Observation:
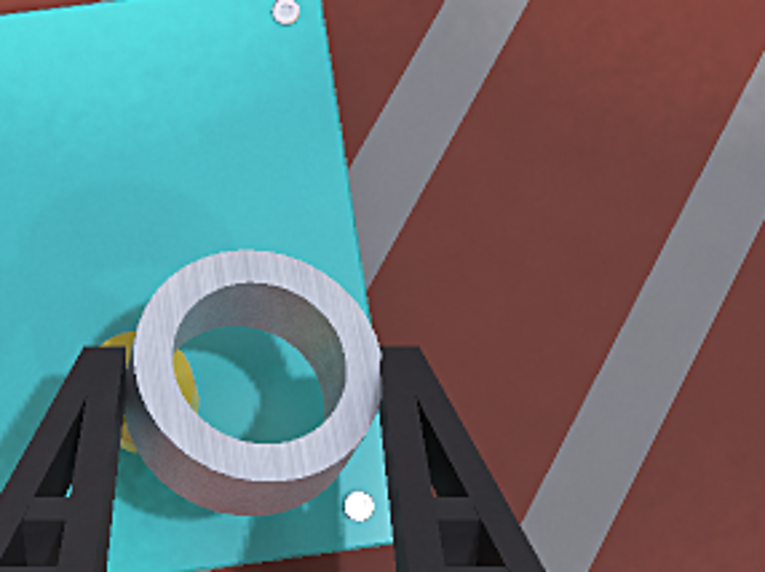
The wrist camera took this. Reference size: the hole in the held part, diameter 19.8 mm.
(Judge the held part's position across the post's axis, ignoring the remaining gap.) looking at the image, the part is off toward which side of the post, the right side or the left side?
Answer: the right side

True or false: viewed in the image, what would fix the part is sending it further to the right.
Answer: False

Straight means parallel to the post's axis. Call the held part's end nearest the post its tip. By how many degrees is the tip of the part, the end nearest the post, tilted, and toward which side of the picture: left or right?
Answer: 11° to the left

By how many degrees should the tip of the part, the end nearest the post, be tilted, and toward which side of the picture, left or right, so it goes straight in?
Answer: 11° to the right

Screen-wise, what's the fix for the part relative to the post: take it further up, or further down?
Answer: Take it further up on the screen.

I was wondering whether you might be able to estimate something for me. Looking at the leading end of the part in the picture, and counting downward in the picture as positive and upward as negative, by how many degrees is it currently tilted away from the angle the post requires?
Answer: +18°

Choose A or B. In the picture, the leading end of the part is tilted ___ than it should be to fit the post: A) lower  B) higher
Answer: A

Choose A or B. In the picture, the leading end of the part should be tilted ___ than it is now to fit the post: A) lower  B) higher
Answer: B
